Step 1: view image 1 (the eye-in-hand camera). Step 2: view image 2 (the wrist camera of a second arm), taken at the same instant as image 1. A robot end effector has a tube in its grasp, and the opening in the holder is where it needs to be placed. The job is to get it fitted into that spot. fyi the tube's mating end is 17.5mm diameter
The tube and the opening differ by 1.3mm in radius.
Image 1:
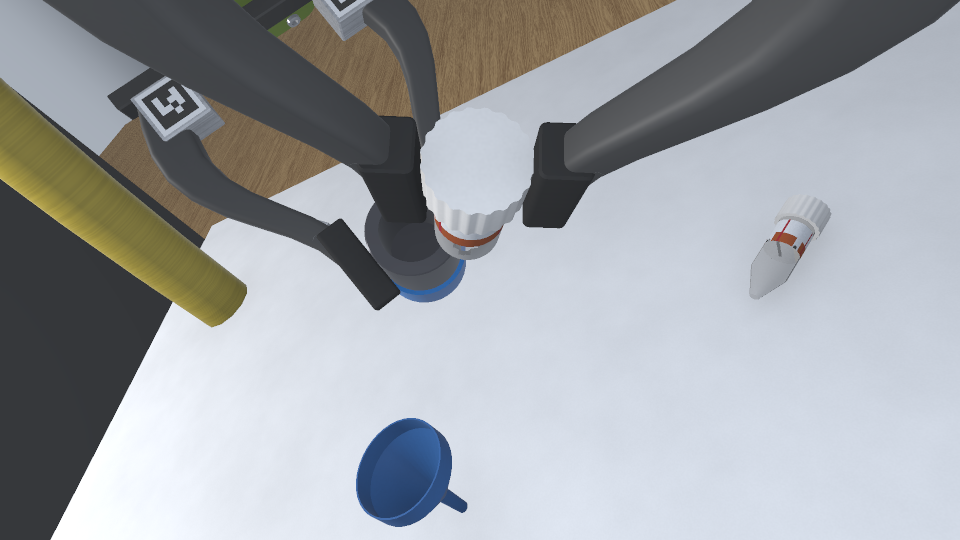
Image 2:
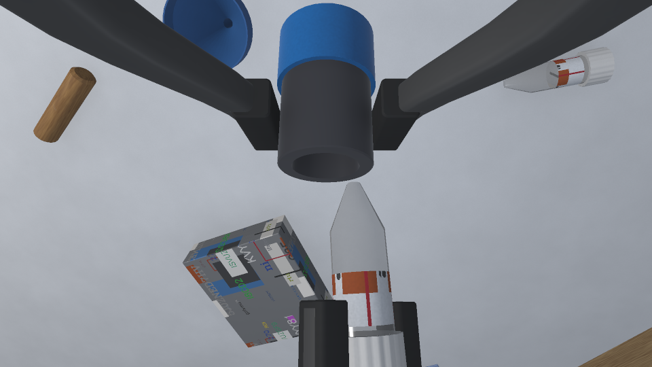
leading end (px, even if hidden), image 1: (465, 244)
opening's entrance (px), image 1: (411, 229)
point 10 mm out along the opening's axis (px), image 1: (407, 219)
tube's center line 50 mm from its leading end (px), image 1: (475, 178)
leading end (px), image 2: (353, 183)
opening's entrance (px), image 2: (325, 166)
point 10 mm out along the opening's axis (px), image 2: (325, 199)
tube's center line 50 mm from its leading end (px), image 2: (366, 348)
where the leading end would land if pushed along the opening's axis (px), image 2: (353, 182)
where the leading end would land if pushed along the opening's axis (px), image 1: (465, 244)
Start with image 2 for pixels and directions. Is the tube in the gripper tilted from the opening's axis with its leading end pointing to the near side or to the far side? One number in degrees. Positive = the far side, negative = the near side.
-1
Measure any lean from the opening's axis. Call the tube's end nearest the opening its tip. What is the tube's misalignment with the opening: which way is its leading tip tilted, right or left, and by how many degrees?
Left, 3 degrees
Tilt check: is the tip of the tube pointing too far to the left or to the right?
left
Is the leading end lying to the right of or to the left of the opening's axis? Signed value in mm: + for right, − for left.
9
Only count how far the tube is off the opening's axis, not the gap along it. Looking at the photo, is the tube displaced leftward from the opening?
No
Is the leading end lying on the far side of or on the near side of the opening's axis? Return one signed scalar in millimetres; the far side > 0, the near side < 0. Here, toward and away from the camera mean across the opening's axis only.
14
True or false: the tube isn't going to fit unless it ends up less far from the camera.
True
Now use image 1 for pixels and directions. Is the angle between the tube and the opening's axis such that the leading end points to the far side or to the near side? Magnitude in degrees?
near side, 1 deg
